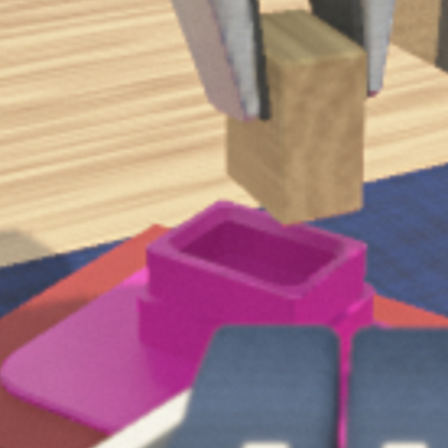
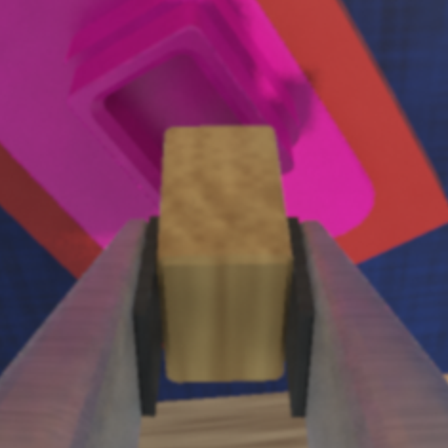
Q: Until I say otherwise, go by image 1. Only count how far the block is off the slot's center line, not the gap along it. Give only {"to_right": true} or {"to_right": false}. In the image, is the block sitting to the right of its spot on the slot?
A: {"to_right": true}
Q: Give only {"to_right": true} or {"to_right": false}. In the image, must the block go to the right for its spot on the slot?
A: {"to_right": false}
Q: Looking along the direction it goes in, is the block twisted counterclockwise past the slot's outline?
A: No.
